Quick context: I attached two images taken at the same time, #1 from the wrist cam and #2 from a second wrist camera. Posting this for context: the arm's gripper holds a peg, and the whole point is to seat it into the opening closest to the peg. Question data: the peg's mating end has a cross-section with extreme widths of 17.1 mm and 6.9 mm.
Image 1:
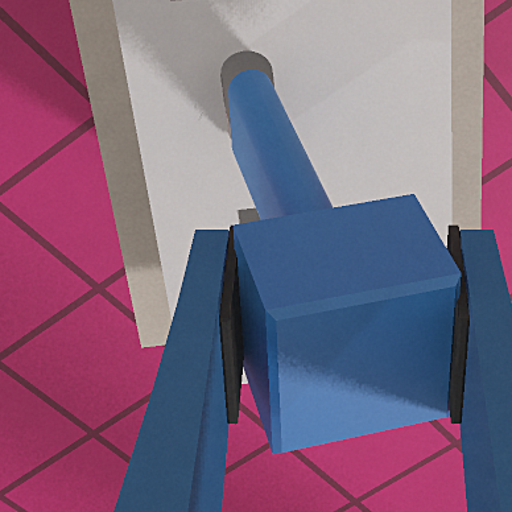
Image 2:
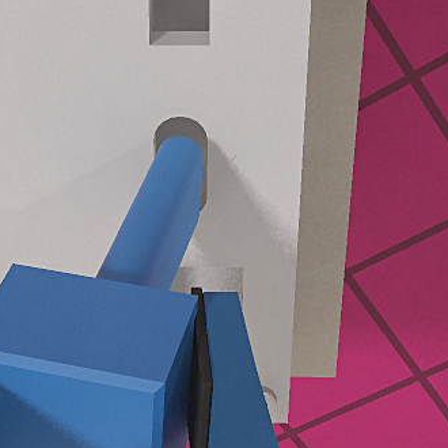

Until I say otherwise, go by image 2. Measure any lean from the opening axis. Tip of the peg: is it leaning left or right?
Right.
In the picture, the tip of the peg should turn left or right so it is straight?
left
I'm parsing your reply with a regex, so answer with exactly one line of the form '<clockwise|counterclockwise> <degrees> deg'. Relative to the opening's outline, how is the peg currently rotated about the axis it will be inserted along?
clockwise 3 deg
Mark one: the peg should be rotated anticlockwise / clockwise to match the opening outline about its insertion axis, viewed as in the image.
anticlockwise
